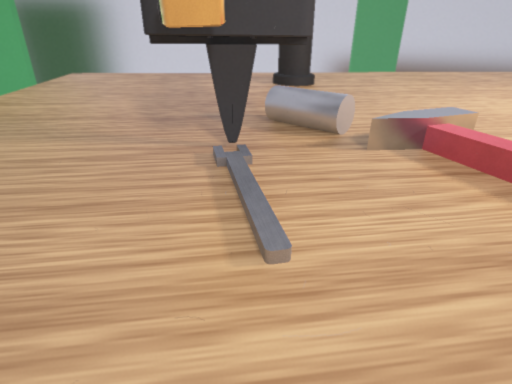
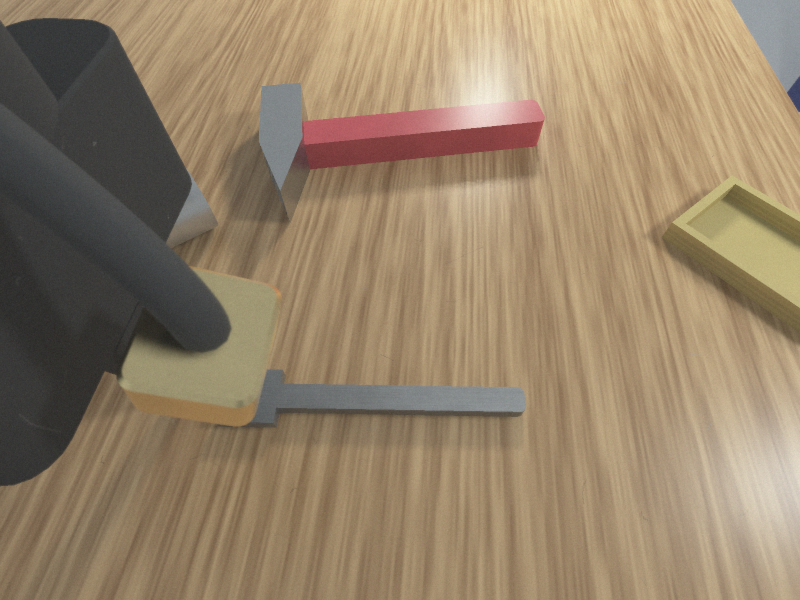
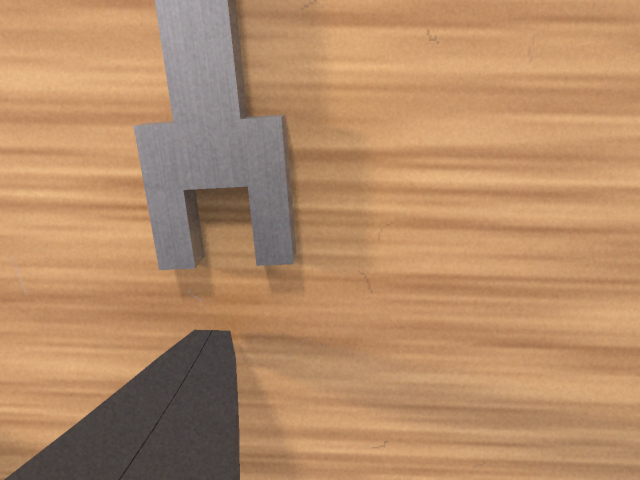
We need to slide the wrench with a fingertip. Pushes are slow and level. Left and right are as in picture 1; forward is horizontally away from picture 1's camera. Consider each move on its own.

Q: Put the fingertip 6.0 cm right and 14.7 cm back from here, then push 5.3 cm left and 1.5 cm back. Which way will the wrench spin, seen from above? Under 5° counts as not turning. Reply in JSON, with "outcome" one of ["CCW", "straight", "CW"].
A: {"outcome": "CW"}

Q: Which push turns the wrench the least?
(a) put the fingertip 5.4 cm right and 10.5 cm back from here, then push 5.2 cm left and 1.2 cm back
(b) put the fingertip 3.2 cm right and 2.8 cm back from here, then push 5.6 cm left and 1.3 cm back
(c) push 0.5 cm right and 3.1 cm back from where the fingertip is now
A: (c)

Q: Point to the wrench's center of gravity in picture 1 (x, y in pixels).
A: [244, 181]

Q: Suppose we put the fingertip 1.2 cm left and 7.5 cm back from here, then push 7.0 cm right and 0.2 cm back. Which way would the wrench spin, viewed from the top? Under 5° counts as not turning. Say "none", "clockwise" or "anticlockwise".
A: clockwise

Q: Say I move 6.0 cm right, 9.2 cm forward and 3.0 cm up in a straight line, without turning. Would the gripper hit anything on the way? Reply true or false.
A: true

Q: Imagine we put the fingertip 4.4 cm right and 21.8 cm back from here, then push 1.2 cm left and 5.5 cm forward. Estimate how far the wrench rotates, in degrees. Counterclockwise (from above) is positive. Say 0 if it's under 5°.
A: 0

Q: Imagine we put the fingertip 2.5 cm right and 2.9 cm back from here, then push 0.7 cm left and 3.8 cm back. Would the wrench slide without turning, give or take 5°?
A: Yes.

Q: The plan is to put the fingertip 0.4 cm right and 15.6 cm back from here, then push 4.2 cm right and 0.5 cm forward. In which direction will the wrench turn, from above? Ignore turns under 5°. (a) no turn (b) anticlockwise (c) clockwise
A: b

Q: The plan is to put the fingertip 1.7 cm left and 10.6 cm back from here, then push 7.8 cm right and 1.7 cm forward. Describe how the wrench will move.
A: It slides, and turns counterclockwise by about 35° (seen from above).

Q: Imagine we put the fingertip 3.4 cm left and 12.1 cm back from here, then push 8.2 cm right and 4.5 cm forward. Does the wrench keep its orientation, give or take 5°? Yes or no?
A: No

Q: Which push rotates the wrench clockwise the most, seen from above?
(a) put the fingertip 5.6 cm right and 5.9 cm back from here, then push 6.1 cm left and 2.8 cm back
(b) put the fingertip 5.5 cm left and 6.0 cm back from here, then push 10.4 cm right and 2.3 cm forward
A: (b)

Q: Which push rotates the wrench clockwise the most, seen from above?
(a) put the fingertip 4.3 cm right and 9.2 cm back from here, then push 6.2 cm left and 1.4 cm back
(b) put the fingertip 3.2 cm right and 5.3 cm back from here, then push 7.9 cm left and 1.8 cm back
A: (a)

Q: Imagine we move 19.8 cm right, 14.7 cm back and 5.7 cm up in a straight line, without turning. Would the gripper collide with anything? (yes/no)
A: no

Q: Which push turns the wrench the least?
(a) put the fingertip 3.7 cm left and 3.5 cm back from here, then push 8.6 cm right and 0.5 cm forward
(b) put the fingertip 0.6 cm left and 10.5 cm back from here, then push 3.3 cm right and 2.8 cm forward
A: (b)

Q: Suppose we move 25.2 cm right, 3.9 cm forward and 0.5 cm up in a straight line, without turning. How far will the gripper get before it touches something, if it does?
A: About 15.3 cm
